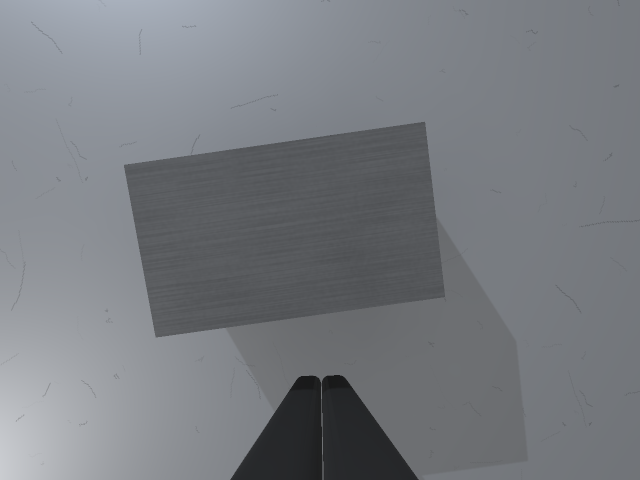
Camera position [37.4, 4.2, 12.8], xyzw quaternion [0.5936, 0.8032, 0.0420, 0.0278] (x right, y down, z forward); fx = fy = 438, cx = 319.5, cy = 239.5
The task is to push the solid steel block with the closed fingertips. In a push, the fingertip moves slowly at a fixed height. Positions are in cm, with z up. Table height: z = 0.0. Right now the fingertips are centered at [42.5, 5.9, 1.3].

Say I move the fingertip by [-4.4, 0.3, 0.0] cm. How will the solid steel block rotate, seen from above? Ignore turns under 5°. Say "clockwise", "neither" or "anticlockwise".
anticlockwise
